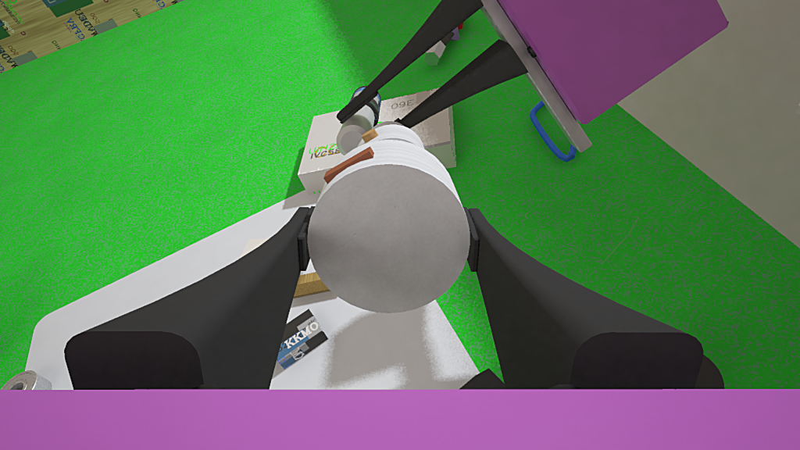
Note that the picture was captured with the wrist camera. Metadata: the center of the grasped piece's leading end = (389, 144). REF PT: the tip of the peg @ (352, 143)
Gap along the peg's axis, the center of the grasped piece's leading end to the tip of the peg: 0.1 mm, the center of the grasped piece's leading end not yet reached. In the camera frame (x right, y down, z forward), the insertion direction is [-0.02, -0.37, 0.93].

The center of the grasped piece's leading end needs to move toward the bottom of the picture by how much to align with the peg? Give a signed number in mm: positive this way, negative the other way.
-0.7

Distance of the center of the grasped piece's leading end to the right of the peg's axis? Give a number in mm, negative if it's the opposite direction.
14.9

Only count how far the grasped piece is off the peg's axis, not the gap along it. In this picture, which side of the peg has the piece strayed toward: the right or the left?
It has strayed toward the right.

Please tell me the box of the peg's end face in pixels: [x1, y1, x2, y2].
[340, 131, 365, 155]

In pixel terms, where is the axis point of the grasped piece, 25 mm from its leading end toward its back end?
(389, 160)

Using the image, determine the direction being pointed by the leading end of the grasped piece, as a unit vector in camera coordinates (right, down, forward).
[-0.02, -0.37, 0.93]

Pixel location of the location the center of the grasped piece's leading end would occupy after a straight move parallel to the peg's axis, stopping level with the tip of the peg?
(389, 144)
